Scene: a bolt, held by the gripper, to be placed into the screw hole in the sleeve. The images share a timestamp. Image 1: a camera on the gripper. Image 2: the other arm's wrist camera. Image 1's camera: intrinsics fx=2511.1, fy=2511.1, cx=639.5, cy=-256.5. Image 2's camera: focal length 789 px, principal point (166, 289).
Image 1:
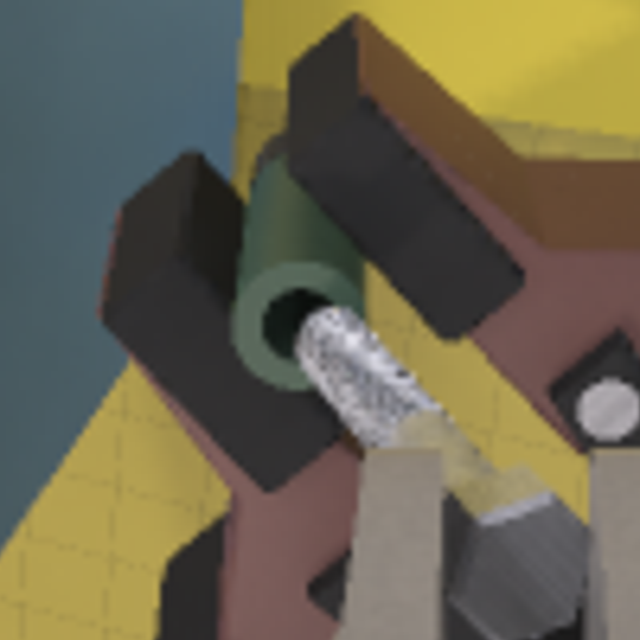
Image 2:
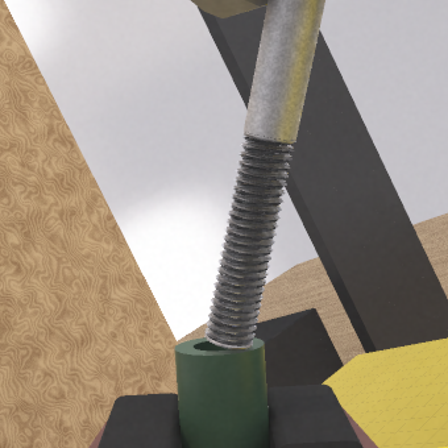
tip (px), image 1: (329, 342)
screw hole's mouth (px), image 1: (300, 325)
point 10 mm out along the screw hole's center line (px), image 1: (296, 384)
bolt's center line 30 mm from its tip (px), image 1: (476, 512)
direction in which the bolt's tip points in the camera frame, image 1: [-0.39, -0.10, 0.92]
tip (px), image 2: (228, 340)
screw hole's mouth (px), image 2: (219, 345)
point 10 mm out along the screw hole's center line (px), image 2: (212, 246)
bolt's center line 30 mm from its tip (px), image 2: (292, 23)
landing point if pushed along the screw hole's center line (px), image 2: (228, 348)
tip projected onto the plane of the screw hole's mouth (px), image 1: (329, 337)
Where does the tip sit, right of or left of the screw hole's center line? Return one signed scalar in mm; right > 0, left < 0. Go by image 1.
2.0
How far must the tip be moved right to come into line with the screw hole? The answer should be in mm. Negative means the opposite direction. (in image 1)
-2.0
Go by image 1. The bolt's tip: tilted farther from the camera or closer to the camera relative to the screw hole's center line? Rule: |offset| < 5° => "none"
none
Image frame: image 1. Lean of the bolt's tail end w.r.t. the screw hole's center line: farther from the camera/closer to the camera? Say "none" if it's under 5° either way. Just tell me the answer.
none
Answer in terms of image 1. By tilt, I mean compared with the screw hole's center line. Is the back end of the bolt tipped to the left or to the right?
right
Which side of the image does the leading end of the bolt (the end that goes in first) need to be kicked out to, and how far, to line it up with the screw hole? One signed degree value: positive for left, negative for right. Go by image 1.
-16°
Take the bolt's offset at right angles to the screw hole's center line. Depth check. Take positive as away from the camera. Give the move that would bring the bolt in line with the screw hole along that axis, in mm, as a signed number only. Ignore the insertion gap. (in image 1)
-0.8
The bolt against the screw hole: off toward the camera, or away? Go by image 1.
away
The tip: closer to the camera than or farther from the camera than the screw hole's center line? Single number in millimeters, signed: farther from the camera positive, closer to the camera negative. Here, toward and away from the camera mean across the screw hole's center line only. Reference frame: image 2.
-1.9
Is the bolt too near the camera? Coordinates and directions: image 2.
Yes
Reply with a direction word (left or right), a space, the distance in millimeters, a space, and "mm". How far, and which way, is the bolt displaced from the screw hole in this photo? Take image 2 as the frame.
right 1.0 mm
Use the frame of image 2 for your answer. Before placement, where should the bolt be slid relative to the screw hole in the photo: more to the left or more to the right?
It should be slid more to the left.
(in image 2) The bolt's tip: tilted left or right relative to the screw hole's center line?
left
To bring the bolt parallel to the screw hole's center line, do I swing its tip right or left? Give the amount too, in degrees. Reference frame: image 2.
right, 14°
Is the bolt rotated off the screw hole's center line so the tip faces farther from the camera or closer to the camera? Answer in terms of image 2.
farther
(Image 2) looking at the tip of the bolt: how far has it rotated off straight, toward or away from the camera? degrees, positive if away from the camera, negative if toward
+9°
